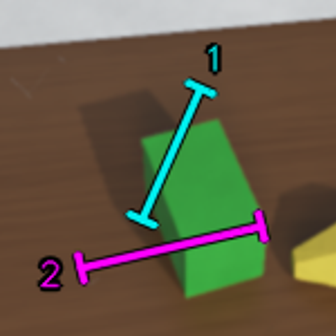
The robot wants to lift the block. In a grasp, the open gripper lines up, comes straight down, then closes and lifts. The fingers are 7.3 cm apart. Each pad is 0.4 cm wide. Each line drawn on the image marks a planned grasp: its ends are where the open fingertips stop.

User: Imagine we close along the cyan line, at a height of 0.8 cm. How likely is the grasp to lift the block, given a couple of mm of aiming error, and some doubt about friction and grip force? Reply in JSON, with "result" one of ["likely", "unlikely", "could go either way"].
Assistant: {"result": "unlikely"}
